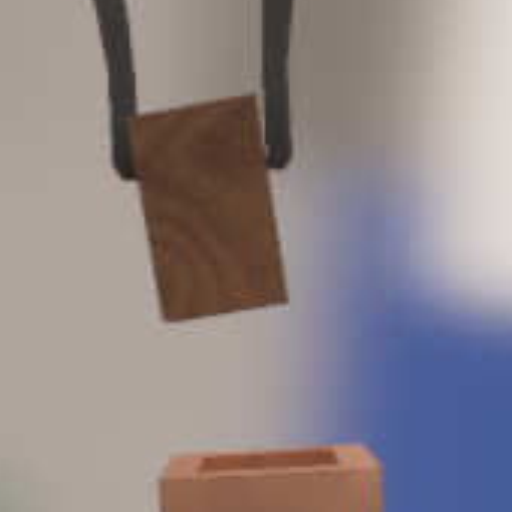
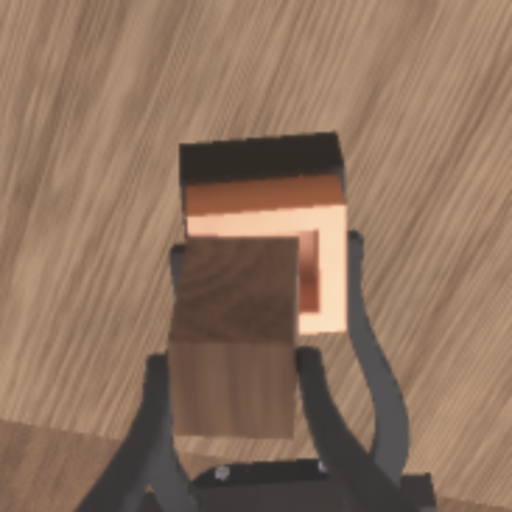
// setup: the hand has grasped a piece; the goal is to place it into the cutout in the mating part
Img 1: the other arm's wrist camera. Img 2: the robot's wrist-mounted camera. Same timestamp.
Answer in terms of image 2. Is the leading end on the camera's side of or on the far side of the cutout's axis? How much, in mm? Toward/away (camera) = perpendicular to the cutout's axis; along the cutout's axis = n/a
camera's side, 16.4 mm

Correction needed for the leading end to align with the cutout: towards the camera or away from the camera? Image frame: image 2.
away

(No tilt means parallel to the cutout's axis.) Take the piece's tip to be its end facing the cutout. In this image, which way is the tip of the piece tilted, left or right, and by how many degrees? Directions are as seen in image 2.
Right, 6 degrees

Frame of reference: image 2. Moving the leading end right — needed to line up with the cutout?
yes

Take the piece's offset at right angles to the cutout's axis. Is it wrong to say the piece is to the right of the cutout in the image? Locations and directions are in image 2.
Yes

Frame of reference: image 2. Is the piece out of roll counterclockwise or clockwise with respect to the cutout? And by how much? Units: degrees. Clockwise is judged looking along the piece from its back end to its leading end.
clockwise, 2°

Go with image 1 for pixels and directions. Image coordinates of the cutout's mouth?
(268, 460)

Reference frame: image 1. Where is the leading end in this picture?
(228, 311)

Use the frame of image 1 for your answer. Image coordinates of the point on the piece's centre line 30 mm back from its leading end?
(198, 133)

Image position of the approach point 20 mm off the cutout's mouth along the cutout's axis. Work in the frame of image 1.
(261, 336)

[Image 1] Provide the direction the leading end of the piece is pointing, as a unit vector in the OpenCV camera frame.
[0.17, 0.97, 0.16]

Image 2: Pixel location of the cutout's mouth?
(269, 276)

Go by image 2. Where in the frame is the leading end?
(244, 281)

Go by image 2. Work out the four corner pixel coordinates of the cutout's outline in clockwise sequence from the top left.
(214, 237), (318, 229), (320, 312), (222, 320)

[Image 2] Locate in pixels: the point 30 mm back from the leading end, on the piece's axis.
(232, 381)

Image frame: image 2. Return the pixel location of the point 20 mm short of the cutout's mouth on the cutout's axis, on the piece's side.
(274, 332)

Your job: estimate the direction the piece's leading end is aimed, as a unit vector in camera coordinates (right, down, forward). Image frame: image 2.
[0.11, -0.61, 0.79]

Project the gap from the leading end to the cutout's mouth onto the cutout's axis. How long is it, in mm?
24.3 mm

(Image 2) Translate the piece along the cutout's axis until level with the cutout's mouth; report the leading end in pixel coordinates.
(239, 214)

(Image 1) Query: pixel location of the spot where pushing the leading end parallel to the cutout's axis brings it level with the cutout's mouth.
(236, 451)
